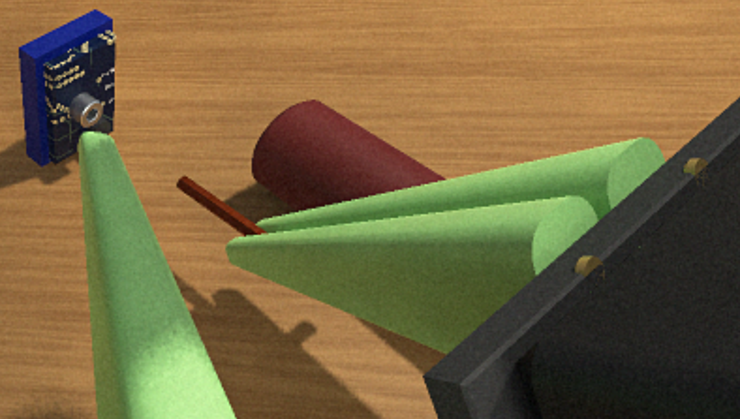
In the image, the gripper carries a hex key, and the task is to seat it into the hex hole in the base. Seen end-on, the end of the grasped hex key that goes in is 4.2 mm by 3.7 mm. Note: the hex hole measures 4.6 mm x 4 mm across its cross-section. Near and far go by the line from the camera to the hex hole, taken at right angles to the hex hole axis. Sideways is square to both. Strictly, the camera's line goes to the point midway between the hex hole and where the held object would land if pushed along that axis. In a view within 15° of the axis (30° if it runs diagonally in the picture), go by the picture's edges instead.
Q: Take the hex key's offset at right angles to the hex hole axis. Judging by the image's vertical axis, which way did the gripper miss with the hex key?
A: Down
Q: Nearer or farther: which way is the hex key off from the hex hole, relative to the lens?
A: Nearer
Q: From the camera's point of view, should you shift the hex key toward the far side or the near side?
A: The far side
